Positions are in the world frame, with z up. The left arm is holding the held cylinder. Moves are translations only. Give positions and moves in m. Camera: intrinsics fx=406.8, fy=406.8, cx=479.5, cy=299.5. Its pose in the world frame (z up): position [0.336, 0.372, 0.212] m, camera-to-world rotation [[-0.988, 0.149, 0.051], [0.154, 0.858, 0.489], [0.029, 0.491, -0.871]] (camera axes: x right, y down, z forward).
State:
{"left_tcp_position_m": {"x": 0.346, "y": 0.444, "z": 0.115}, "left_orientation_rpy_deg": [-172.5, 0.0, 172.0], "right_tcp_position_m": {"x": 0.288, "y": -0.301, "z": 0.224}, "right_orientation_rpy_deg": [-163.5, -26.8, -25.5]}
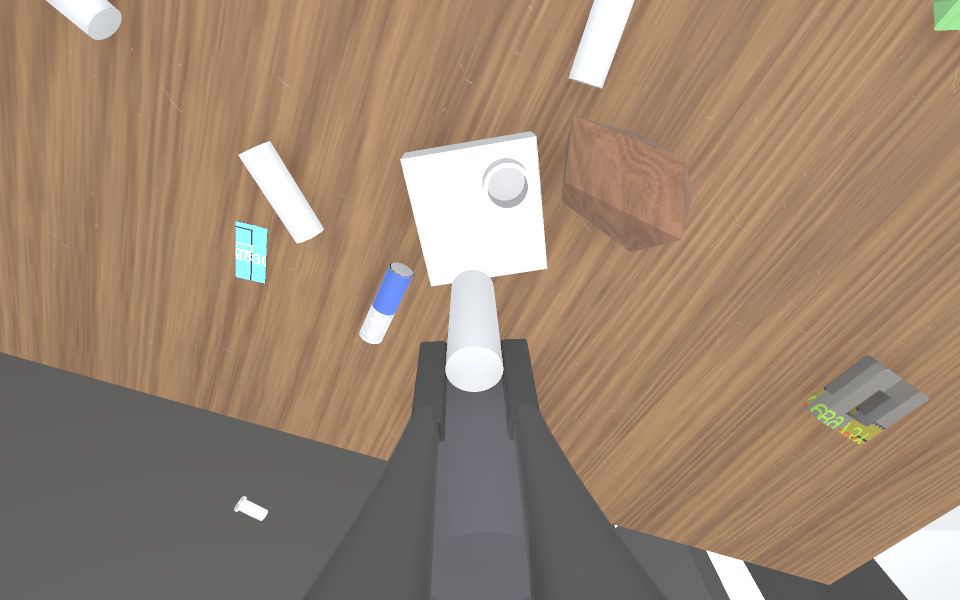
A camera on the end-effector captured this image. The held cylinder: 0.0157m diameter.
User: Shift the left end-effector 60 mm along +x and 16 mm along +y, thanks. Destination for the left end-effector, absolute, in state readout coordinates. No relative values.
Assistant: {"x": 0.406, "y": 0.460, "z": 0.115}

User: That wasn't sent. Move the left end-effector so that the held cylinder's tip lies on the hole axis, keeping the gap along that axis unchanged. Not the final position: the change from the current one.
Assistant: {"x": -0.020, "y": -0.022, "z": 0.000}

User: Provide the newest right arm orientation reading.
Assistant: [-163.5, -26.8, -25.5]
